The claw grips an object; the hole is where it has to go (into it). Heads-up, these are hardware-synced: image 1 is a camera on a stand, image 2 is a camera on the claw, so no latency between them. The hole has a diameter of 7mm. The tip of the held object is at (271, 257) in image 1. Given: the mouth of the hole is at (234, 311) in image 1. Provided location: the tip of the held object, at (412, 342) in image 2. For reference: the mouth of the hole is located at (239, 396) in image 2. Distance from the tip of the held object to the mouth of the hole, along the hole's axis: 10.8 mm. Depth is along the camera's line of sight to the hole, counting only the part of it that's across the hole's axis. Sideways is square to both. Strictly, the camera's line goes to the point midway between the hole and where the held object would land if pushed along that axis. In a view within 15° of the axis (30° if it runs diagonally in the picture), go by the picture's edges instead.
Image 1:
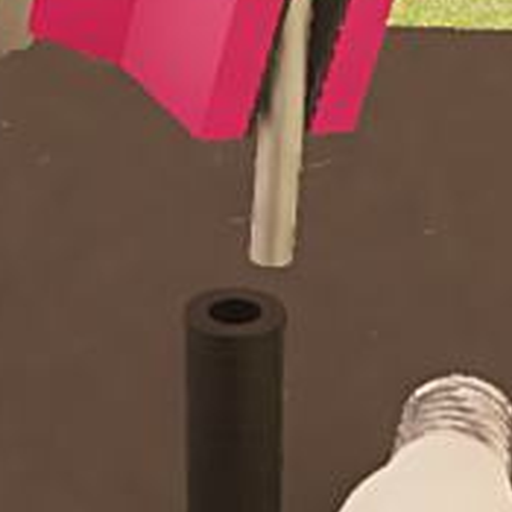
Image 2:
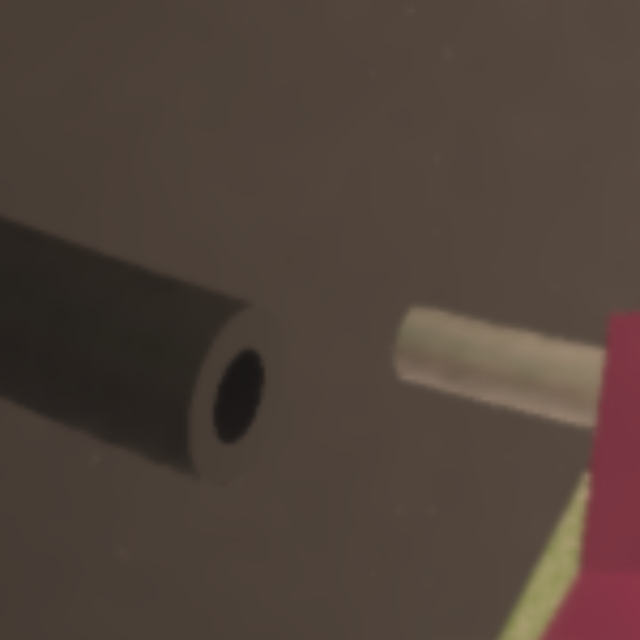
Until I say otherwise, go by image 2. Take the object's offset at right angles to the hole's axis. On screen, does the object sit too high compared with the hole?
Yes
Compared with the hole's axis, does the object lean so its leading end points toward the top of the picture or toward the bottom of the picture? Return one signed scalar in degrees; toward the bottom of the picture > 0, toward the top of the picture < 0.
1
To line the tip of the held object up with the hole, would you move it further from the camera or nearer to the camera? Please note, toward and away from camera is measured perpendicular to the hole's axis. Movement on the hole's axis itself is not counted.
Nearer
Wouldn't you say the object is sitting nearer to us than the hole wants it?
No
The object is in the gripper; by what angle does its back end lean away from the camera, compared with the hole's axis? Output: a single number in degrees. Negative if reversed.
-4
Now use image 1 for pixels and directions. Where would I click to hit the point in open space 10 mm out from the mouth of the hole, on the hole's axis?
(235, 241)
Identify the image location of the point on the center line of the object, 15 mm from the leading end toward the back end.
(279, 143)
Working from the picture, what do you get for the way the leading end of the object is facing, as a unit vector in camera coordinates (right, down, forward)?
[-0.07, 0.86, 0.50]
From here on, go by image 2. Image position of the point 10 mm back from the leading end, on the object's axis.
(546, 376)
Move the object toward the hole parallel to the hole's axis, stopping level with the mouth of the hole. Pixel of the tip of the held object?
(276, 302)
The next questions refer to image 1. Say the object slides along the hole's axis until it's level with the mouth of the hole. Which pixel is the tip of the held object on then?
(269, 334)
